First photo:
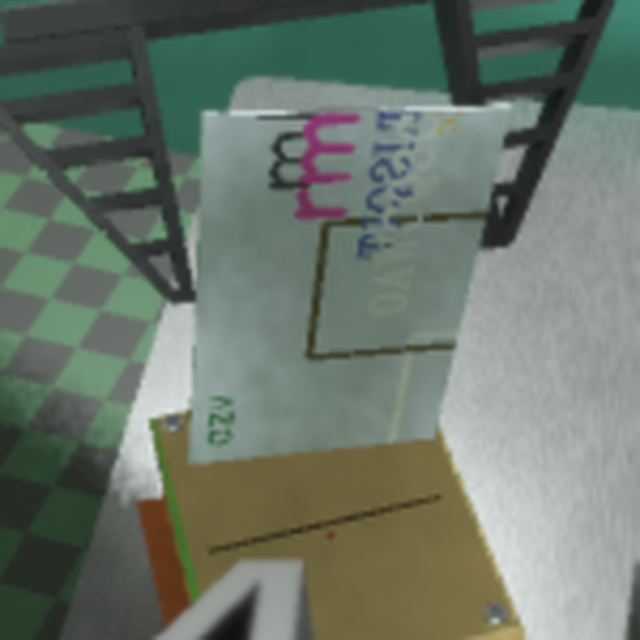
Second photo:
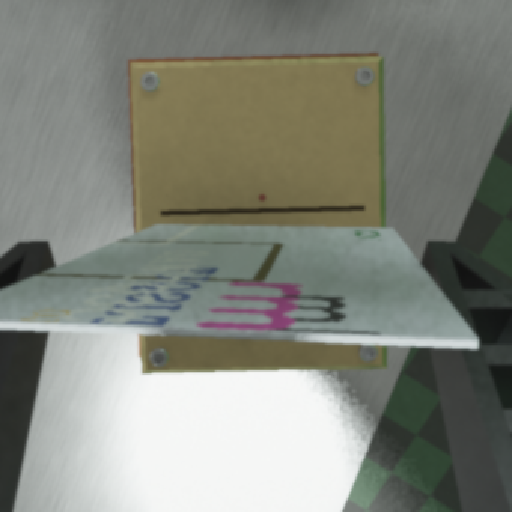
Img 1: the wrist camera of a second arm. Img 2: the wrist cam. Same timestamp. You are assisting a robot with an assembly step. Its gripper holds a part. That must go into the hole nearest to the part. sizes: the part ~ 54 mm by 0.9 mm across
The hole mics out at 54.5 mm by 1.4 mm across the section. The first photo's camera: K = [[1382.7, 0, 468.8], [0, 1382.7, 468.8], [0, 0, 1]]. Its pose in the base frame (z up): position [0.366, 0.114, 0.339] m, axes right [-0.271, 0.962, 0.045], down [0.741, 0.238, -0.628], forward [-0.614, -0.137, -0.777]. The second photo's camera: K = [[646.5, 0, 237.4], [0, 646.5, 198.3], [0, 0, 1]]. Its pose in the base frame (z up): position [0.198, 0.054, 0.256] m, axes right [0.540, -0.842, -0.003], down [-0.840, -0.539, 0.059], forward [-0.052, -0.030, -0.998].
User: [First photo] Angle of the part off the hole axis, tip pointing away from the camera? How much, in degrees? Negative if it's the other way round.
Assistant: -2
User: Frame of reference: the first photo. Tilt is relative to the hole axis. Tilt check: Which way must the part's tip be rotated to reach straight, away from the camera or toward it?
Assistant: The tip must be rotated 2° away from the camera.
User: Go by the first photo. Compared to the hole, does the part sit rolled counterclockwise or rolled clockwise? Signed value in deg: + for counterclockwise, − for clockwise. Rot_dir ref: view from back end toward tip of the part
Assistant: -1
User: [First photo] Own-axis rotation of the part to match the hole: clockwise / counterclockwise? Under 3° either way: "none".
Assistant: none
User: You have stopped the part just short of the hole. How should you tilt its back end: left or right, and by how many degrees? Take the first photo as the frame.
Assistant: Left, 8°
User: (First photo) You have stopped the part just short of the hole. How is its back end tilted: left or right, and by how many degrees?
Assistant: Right, 8°
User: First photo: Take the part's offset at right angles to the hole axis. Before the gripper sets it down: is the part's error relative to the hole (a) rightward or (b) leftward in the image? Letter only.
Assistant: b
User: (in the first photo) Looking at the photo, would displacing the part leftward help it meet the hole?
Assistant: No
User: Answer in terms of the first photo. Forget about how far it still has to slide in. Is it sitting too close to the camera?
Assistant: No
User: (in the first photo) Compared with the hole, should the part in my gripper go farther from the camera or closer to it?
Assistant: It should go closer to the camera.
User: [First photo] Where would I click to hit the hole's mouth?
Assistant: [326, 523]
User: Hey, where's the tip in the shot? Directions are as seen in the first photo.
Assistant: [314, 449]
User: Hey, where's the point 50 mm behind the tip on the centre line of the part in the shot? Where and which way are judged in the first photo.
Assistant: [339, 272]
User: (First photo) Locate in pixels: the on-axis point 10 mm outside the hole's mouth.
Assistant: [325, 497]
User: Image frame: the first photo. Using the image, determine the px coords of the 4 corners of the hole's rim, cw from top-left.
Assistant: [211, 548], [436, 495], [438, 500], [213, 553]
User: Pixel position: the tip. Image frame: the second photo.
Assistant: [271, 228]
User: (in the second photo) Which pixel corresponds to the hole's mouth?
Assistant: [262, 210]
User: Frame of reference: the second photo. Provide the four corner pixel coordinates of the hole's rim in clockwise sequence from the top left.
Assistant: [163, 210], [361, 205], [361, 210], [163, 215]
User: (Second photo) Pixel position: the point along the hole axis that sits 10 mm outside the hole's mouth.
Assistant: [263, 213]
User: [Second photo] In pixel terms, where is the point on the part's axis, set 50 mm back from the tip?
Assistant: [241, 266]
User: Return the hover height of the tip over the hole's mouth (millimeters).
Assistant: 24.4 mm
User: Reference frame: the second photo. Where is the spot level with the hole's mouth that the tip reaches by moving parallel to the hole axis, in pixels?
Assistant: [267, 218]
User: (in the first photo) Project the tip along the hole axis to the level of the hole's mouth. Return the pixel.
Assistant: [319, 518]
